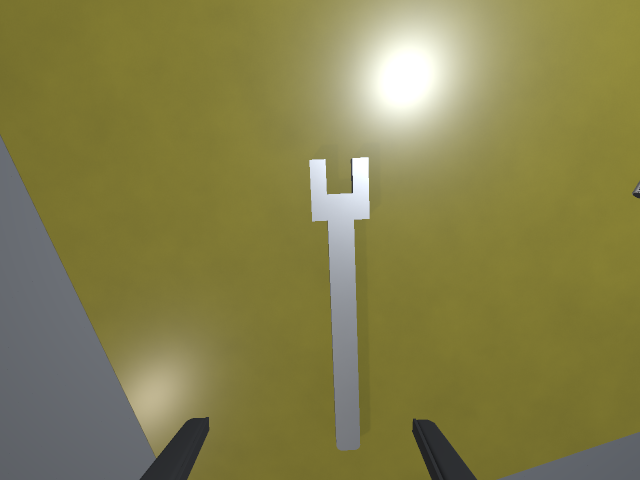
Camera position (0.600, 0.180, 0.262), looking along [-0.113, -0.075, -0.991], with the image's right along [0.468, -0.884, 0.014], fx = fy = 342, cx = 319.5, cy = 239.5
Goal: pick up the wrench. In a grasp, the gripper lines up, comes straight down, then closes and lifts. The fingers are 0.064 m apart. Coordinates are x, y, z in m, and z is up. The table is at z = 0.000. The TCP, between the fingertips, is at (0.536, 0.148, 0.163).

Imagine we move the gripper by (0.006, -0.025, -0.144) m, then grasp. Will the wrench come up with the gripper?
No

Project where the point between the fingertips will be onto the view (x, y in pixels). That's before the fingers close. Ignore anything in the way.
(347, 301)

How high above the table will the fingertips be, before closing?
0.020 m

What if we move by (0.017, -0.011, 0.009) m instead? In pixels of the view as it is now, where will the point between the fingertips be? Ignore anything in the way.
(371, 412)

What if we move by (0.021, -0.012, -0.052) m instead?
(356, 323)

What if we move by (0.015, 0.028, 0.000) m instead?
(251, 343)
